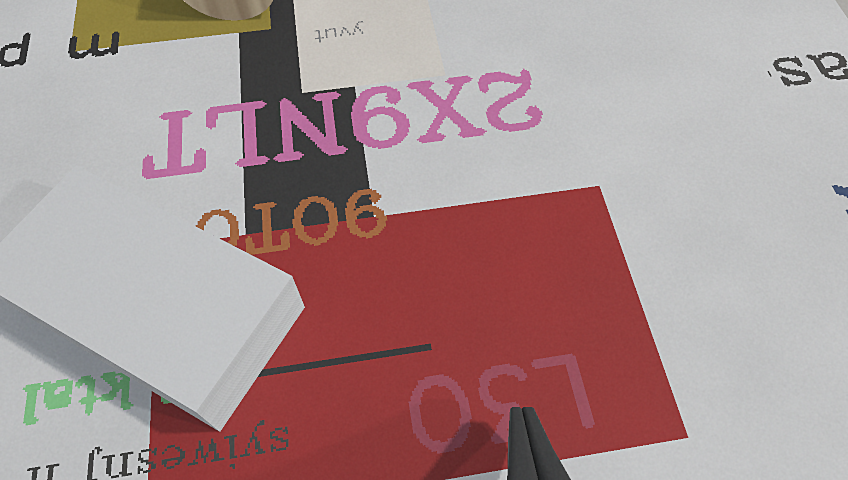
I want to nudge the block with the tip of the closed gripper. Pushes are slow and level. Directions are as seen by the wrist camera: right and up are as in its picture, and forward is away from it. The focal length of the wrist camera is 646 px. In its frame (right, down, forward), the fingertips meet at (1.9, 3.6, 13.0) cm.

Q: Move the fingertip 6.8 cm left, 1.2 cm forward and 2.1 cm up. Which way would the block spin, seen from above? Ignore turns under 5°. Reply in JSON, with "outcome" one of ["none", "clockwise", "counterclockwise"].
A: {"outcome": "none"}
